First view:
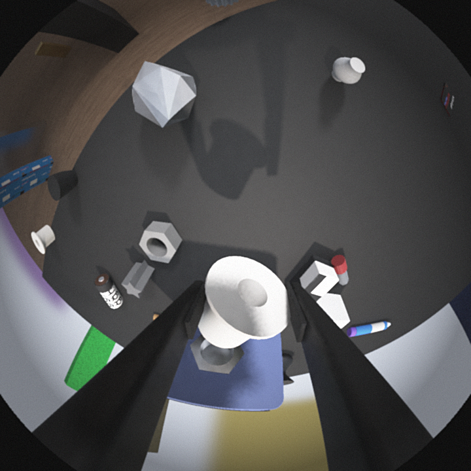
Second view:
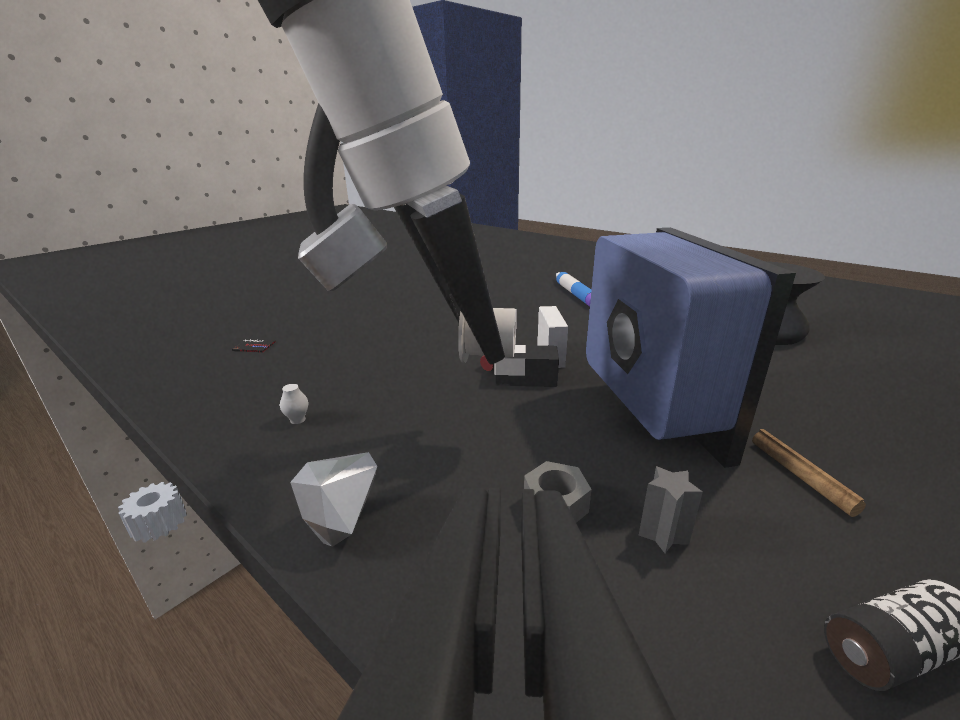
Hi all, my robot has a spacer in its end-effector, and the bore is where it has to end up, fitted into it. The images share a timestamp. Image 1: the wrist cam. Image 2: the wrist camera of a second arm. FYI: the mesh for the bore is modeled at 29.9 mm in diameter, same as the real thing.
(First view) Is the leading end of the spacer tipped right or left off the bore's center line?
left
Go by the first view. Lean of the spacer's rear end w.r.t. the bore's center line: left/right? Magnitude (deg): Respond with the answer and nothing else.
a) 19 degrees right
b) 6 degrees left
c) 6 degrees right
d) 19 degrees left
a
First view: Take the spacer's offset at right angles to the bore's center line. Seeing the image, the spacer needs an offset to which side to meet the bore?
The left
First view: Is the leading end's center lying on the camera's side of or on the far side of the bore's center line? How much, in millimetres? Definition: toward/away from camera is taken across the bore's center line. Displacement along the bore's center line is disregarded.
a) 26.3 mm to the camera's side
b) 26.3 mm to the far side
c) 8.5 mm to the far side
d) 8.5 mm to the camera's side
d
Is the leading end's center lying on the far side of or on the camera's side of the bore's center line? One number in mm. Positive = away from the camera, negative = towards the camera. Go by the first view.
-8.5
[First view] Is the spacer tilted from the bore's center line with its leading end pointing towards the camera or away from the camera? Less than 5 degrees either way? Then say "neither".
neither
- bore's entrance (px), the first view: (217, 350)
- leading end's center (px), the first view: (223, 322)
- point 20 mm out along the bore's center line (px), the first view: (217, 342)
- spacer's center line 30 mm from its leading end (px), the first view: (251, 293)
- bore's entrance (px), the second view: (623, 336)
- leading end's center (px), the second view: (514, 333)
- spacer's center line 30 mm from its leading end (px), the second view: (466, 330)
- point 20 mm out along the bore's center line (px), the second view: (593, 339)
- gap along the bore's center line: 70.7 mm
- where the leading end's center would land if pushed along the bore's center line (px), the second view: (622, 322)
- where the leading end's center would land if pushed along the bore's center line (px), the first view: (219, 359)
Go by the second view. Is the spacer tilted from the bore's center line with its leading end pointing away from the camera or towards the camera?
towards
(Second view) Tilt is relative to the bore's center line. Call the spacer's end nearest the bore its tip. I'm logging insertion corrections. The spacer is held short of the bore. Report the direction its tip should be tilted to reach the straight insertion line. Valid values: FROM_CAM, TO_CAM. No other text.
FROM_CAM
